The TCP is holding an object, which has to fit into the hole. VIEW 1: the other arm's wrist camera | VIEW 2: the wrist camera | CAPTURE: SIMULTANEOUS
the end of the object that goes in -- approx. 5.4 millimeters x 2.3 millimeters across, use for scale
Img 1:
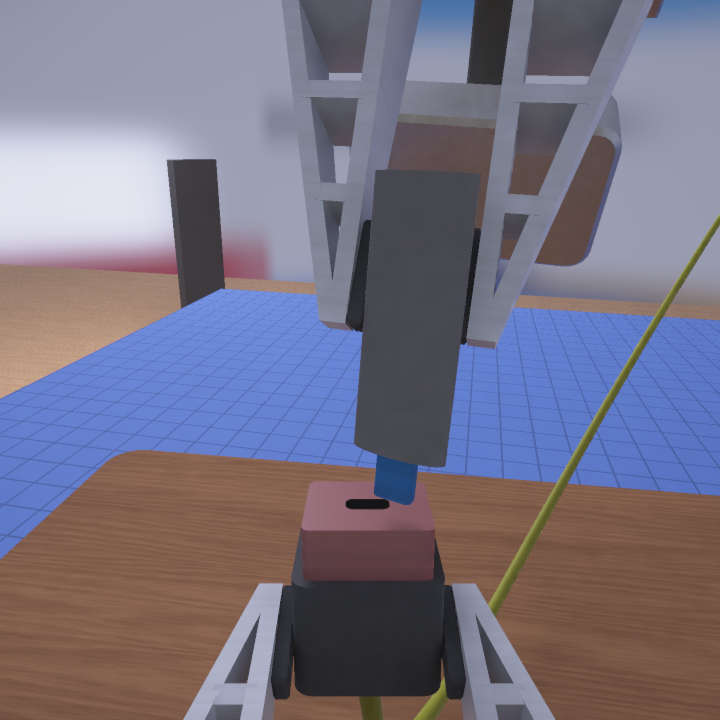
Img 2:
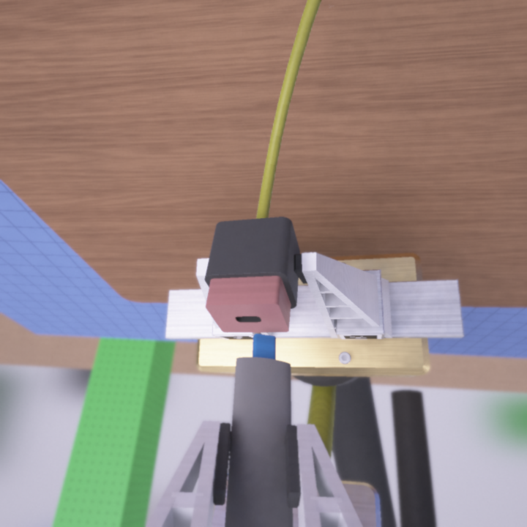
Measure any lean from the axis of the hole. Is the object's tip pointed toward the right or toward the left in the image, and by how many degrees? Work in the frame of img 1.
Toward the left, 4°

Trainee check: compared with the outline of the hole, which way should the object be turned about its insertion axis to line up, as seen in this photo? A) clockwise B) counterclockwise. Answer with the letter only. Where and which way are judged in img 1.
B

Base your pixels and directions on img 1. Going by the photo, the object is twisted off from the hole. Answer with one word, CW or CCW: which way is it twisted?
CW

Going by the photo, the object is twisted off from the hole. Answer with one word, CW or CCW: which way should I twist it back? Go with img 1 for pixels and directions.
CCW

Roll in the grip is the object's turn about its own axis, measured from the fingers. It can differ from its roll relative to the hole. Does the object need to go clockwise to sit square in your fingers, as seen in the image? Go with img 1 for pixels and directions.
No

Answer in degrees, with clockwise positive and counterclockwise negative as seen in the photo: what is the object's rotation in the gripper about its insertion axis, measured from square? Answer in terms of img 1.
+12°

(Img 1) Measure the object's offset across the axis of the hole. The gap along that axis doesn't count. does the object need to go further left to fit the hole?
yes

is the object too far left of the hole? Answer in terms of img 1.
no

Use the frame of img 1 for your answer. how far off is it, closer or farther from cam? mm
closer, 3 mm
